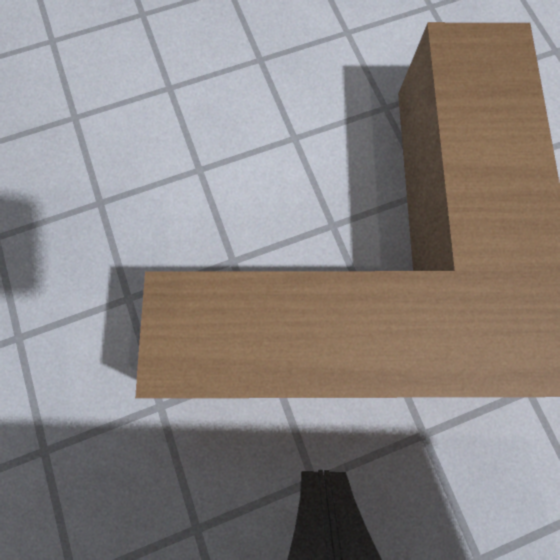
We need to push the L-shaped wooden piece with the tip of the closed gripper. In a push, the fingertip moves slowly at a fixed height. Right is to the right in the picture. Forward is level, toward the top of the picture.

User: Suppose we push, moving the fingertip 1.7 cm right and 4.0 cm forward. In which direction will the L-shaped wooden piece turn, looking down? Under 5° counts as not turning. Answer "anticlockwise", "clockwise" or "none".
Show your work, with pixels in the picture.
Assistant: The push goes from (321, 495) to (389, 311).
In the picture, it goes mostly up.
The center of mass is at (404, 262).
The push's line passes through the center of mass.
Pushing up, through the center of mass, slides it with almost no turn.
Answer: none

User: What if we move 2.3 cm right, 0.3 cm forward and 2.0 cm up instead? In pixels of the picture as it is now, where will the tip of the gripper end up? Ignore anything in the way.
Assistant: (467, 503)
